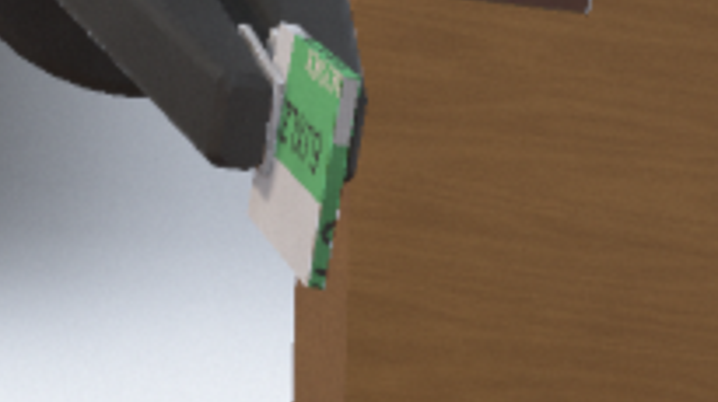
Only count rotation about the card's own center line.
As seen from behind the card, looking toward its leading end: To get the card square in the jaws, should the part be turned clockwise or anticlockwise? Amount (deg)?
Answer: clockwise, 3°
